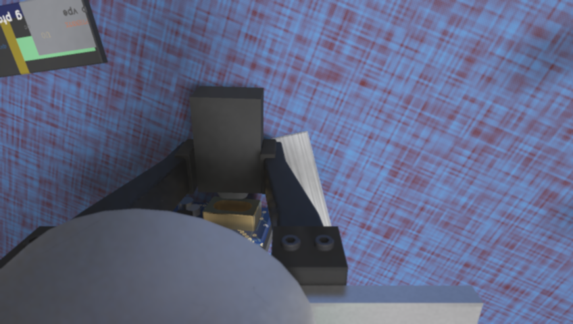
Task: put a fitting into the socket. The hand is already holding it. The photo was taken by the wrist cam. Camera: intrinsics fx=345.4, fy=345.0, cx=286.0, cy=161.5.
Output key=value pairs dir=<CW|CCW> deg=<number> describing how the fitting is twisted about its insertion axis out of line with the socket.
dir=CCW deg=9
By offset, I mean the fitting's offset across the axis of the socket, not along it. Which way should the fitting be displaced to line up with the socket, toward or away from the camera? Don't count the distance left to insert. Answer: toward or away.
away
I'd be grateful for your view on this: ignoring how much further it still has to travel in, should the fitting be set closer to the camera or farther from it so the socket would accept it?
farther
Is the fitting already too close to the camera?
Yes
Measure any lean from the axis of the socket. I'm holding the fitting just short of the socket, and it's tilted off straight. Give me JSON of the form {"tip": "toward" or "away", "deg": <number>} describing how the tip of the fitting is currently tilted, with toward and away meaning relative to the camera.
{"tip": "away", "deg": 3}
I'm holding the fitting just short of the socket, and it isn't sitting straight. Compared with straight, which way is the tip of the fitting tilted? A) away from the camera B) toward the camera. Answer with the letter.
A
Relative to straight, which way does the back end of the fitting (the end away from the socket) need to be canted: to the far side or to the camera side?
Far side
